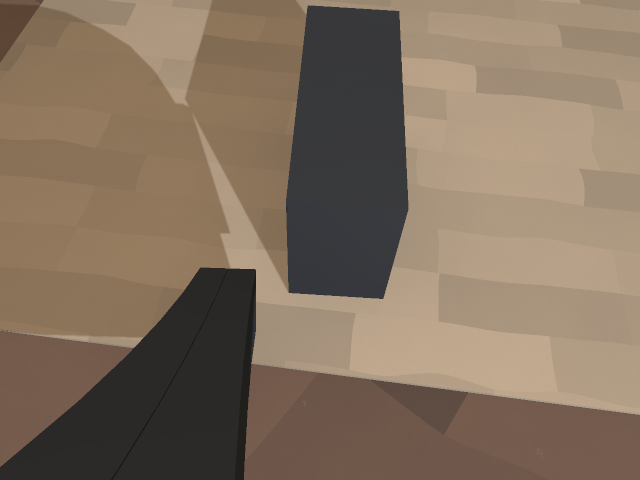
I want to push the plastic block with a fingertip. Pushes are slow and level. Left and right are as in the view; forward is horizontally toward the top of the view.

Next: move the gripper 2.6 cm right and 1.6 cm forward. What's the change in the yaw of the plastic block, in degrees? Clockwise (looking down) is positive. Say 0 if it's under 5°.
-22
